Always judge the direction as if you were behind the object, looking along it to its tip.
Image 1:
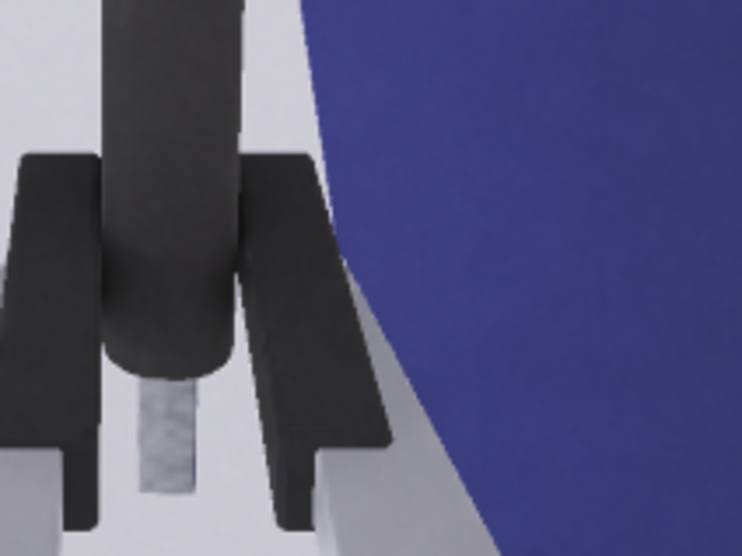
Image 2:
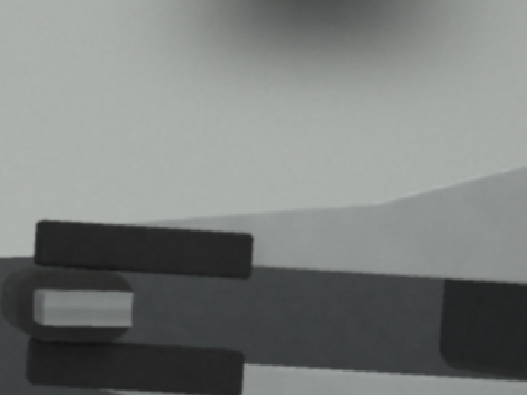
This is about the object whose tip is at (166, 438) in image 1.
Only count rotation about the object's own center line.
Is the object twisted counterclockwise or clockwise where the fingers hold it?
Clockwise
